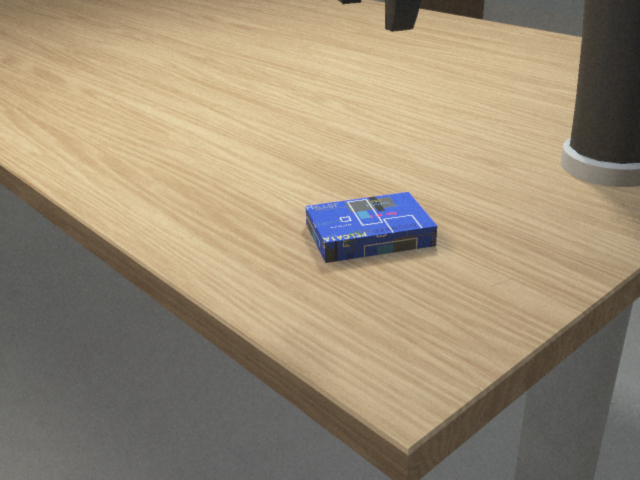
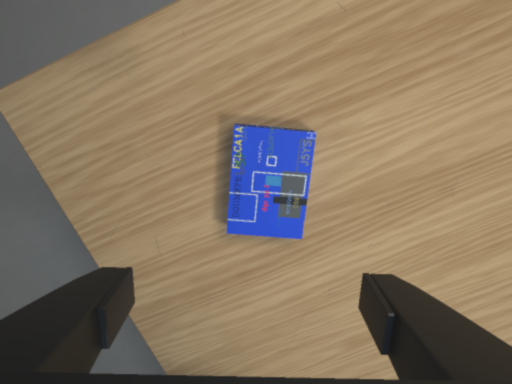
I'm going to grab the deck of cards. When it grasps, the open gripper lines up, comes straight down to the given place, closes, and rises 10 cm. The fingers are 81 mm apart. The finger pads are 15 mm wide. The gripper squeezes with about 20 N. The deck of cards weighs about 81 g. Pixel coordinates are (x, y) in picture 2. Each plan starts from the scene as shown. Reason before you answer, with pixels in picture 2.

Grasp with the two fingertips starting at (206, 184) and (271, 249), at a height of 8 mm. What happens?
Way in: clear.
The fingers overlap it by 10 mm from their tips.
They meet a corner or a slope.
That's too steep for friction to hold.
Answer: It slips out as the fingers close.

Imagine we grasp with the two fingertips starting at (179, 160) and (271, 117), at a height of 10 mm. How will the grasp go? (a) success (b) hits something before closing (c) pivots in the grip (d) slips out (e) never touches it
Way in: clear.
The fingers overlap it by 8 mm from their tips.
They meet a corner or a slope.
That's too steep for friction to hold.
Answer: d

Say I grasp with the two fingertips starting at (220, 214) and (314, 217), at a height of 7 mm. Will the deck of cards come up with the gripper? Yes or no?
Way in: clear.
The fingers overlap it by 11 mm from their tips.
Width at the pads: 63 mm
Once gripped, the pads press on it head-on.
Weight: about 81 g
Center of mass: (269, 182), 31 mm horizontally from the middle of where it's gripped
The pads can hold that.
Answer: Yes

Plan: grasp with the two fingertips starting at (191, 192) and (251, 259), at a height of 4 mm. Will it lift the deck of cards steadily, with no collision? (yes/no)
Way in: clear.
The fingers overlap it by 14 mm from their tips.
They meet a corner or a slope.
That's too steep for friction to hold.
Answer: no

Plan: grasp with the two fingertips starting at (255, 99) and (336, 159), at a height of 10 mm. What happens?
Way in: clear.
The fingers overlap it by 8 mm from their tips.
They meet a corner or a slope.
That's too steep for friction to hold.
Answer: It slips out as the fingers close.
